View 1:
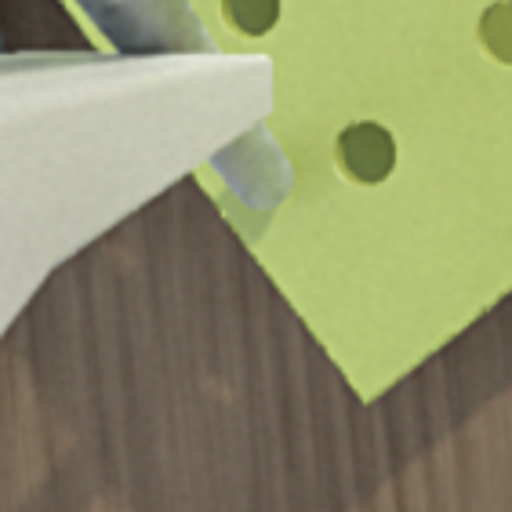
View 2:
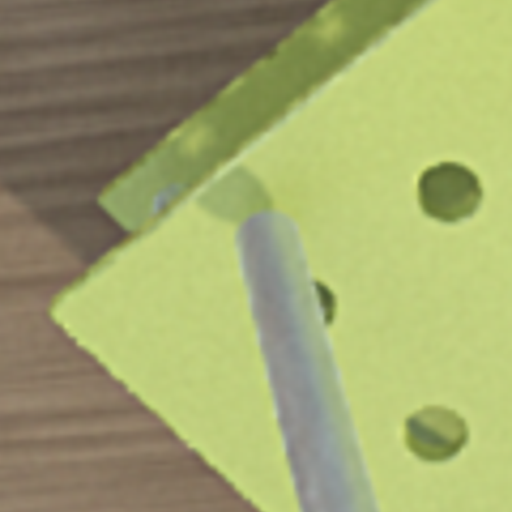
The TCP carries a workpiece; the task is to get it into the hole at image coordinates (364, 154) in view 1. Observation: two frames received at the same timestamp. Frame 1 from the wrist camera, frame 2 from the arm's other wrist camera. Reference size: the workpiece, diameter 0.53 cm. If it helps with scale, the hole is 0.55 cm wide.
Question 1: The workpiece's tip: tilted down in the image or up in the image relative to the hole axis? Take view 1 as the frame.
Down

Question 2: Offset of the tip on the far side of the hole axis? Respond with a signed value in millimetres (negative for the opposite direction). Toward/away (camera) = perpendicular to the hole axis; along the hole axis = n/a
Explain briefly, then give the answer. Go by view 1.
View 1: tip at (263, 180), hole at (364, 154)
View 2: tip at (264, 232), hole at (302, 308)
Let g be the gap along the axis, d the offset away from view 1's camera, and s the offset downward in view 1
s ≈ -0.3 mm
In view 1 it looks 8.9 mm out along the axis: 0.29 g + 0.96 d = 8.9
In view 2 it looks -5.2 mm out along the axis: 0.52 g - 0.71 d + 0.47 s = -5.2
Solving: g = 2.1 mm, d = 8.6 mm
Final answer: 8.6

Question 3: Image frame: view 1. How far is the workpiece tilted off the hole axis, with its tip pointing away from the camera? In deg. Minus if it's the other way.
16
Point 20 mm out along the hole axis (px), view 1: (289, 176)
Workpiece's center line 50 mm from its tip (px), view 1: (147, 18)
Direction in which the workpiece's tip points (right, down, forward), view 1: [0.05, 0.29, 0.95]
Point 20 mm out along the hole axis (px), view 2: (267, 446)
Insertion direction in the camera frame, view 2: [0.00, -0.31, 0.95]
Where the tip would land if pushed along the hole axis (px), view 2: (268, 219)
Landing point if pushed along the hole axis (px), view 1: (271, 178)

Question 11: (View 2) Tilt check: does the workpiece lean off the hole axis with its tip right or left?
Left

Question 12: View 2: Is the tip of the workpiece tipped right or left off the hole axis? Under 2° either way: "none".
Left
